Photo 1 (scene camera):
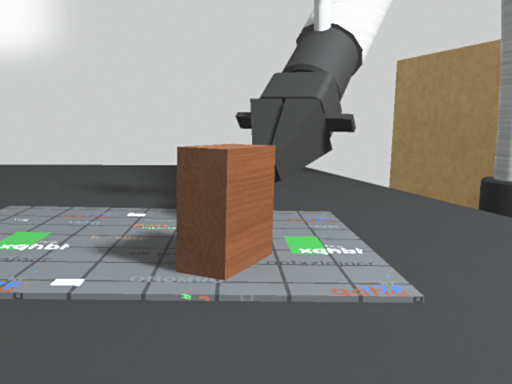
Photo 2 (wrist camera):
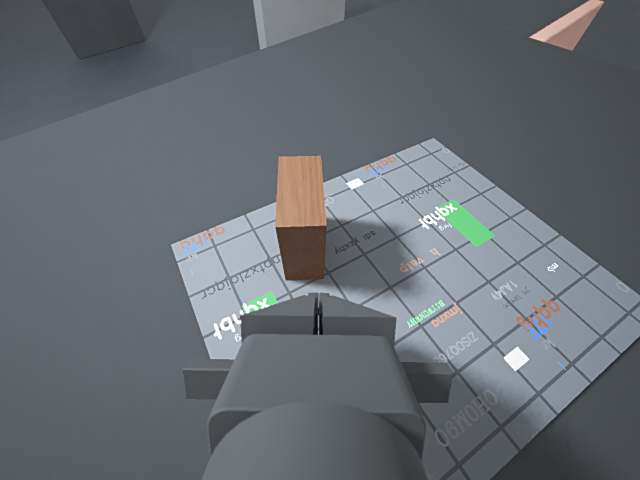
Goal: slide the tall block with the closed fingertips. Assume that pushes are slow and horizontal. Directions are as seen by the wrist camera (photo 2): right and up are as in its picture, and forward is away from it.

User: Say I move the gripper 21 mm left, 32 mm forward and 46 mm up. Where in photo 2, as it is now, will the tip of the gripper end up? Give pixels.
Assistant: [286, 227]

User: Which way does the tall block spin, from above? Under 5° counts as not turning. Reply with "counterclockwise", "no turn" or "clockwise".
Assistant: clockwise
